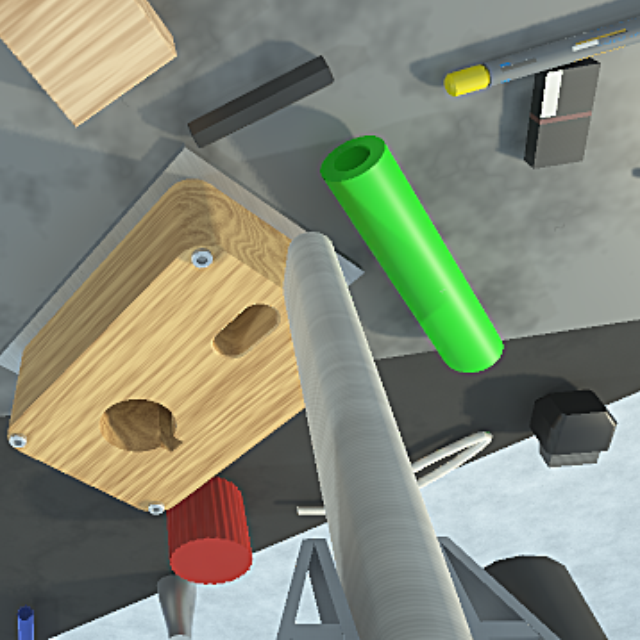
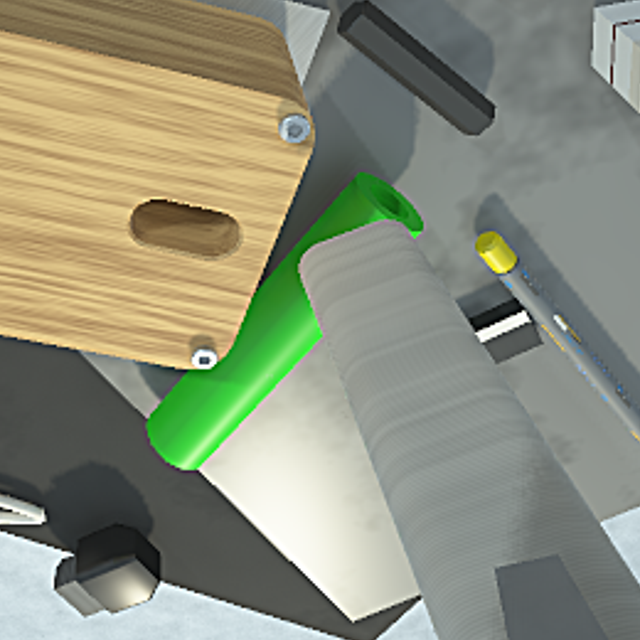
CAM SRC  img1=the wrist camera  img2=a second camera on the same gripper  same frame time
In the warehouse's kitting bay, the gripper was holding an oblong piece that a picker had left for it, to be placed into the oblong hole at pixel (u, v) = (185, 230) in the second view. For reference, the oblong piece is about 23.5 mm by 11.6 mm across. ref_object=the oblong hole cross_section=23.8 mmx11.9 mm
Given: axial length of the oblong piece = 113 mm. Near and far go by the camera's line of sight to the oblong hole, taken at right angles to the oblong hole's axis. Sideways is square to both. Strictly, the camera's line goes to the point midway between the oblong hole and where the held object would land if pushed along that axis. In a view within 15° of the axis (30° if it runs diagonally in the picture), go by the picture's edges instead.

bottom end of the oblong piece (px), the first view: x=307, y=270
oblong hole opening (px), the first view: x=245, y=332
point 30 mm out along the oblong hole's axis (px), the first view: x=262, y=407
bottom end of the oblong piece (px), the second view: x=355, y=255
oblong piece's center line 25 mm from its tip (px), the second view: x=391, y=327
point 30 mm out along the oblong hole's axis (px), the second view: x=191, y=327
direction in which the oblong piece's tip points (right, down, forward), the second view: [-0.06, -0.39, 0.92]
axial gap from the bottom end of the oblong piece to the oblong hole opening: 10.2 mm
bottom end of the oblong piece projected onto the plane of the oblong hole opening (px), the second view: x=345, y=226
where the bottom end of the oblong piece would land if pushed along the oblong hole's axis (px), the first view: x=298, y=248

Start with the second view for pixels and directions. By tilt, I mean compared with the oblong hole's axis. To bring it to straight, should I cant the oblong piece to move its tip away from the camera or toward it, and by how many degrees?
Tip toward the camera, 7°

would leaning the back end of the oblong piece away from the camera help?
yes

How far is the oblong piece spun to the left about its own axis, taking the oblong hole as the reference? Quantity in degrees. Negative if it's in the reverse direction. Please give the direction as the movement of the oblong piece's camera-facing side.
37

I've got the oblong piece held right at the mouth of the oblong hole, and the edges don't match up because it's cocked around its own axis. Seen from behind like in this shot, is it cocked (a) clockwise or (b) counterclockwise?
b

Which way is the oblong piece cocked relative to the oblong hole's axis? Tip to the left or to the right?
left

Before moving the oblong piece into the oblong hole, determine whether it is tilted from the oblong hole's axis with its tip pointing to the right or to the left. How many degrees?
4 degrees left

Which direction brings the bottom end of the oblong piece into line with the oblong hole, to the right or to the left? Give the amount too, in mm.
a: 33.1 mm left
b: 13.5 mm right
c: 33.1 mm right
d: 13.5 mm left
a

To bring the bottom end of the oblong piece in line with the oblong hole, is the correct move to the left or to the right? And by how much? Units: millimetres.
33.1 mm left

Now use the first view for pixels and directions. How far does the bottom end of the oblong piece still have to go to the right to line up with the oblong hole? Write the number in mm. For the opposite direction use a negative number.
-21.9

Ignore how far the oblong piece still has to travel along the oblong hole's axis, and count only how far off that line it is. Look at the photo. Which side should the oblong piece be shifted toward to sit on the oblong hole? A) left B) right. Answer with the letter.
A

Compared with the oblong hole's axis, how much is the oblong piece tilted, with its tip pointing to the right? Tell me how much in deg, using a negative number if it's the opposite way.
4

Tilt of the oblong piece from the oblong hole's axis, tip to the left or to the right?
right
